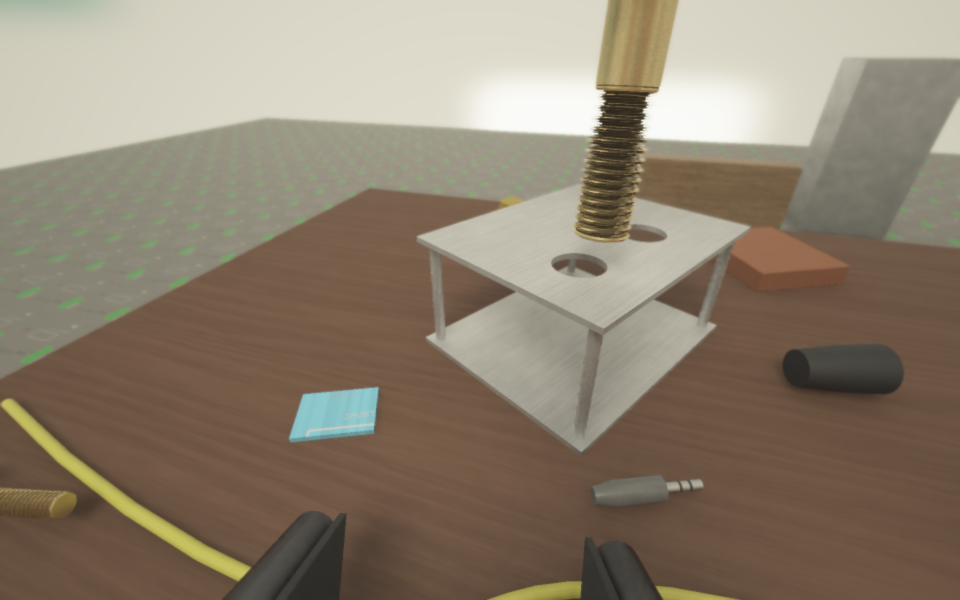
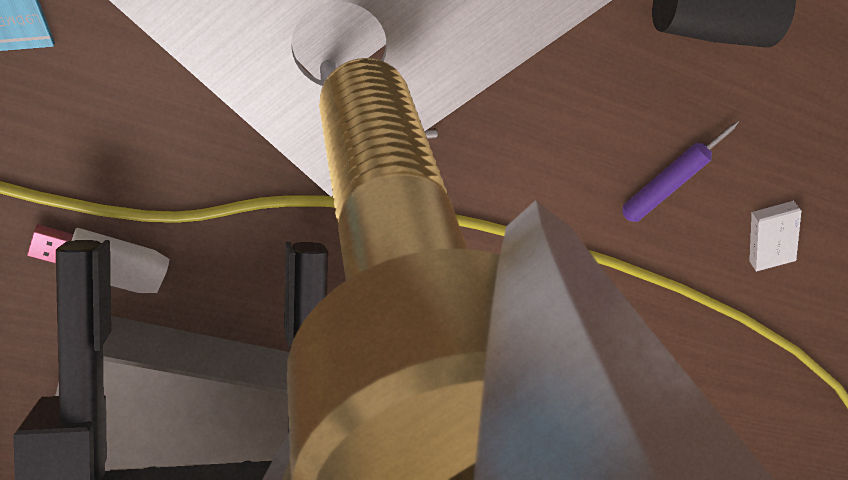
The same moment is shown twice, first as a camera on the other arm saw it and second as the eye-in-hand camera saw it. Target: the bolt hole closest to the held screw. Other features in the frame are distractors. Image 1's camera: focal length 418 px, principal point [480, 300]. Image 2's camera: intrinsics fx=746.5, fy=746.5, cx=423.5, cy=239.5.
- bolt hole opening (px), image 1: [578, 264]
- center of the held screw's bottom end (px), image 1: [600, 234]
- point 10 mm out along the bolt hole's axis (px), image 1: [582, 240]
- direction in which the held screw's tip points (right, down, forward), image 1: [-0.05, 0.89, 0.45]
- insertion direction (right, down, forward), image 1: [0.01, 0.85, 0.52]
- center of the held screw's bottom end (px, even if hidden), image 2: [364, 99]
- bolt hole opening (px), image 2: [339, 47]
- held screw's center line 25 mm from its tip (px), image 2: [379, 157]
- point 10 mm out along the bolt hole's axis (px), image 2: [341, 68]
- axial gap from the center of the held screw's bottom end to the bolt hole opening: 14.3 mm
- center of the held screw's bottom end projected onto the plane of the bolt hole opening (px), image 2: [360, 66]
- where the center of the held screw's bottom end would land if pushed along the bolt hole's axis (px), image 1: [594, 270]

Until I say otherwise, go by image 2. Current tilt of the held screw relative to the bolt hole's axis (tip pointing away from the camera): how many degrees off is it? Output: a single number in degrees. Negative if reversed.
4

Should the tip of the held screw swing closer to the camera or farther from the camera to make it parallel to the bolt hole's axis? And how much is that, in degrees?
4 degrees closer

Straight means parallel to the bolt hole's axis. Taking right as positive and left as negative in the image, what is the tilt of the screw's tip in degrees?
-4°

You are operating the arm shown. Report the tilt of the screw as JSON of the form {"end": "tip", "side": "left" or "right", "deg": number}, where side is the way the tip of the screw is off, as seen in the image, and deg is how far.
{"end": "tip", "side": "left", "deg": 4}

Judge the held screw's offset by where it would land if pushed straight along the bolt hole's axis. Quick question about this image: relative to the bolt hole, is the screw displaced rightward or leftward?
It's displaced rightward.

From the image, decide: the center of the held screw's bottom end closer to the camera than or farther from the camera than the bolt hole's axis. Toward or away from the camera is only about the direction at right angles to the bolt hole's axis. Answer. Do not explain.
farther

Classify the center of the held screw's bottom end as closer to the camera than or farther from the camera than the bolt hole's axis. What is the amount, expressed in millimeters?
5.3 mm farther

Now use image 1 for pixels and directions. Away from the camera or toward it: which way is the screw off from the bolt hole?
toward

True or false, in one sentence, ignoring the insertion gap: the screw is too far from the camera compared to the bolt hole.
False, it is not too far from the camera.

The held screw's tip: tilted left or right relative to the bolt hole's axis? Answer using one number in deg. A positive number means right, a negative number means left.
-2

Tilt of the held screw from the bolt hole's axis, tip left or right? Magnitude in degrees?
2 degrees left
